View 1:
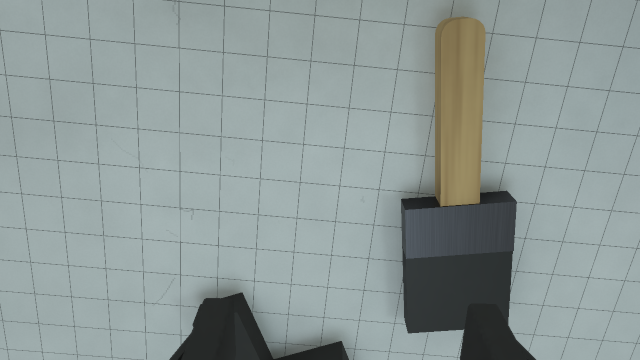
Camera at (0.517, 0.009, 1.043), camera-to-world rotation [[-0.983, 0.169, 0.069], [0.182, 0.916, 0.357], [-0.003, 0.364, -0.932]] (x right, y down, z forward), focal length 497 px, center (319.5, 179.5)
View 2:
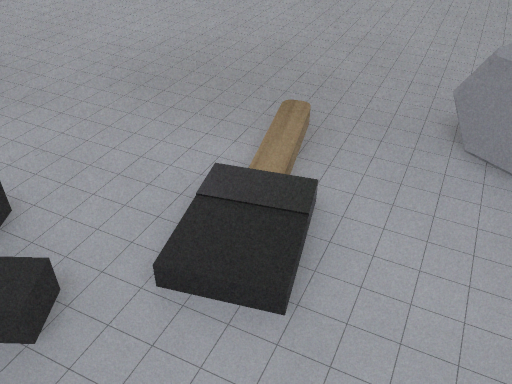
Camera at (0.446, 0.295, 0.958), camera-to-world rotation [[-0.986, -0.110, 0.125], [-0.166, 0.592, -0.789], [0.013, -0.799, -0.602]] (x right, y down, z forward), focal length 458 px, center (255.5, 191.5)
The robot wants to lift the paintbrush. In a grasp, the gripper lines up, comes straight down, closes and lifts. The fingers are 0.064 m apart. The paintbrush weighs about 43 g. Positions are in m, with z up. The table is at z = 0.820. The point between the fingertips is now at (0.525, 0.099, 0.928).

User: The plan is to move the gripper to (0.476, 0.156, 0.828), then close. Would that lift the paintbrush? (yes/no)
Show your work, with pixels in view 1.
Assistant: Open fingertips: (390, 277) and (517, 280)
Their height above the table: 0.008 m
Way in: clear.
The fingers overlap it by 0.004 m from their tips.
Width at the pads: 0.052 m
Once gripped, the pads press on it about 5° from head-on.
Weight: about 43 g
Center of mass: (456, 216), 0.034 m horizontally from the middle of where it's gripped
The pads can hold that.
Answer: yes

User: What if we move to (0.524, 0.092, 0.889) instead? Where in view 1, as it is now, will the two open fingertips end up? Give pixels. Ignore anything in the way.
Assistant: (252, 240) and (435, 243)

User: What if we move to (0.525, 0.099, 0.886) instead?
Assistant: (254, 252) and (432, 256)
